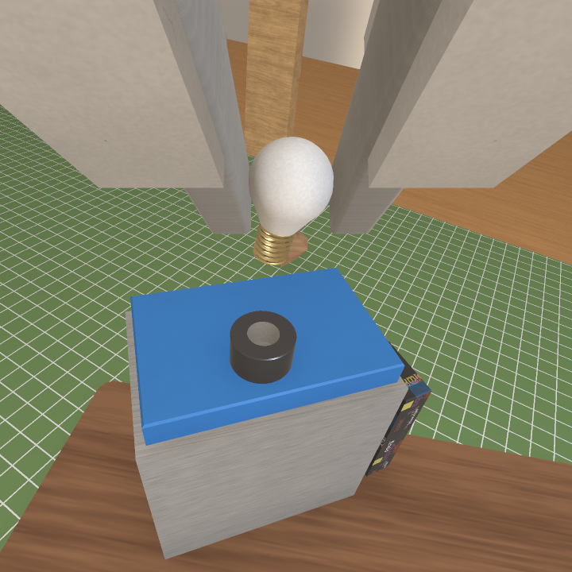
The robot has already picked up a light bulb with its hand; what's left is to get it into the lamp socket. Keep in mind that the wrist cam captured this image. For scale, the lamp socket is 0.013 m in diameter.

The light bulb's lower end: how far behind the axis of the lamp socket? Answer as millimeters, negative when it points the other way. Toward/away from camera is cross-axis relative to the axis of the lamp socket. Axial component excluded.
0
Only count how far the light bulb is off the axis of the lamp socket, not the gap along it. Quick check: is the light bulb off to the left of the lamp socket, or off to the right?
It's off to the left.
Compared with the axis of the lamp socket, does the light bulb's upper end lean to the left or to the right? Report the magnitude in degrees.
right, 9°
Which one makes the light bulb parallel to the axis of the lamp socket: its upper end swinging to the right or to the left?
left
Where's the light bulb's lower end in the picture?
(269, 255)
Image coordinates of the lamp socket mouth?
(263, 333)
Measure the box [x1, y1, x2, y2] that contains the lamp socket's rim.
[247, 321, 279, 345]
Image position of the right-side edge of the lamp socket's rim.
(279, 334)
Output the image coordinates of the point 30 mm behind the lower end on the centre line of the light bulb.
(293, 172)
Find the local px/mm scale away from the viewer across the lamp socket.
1.9
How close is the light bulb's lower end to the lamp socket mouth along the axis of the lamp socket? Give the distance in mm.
39 mm
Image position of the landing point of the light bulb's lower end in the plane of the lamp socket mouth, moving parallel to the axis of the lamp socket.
(261, 334)
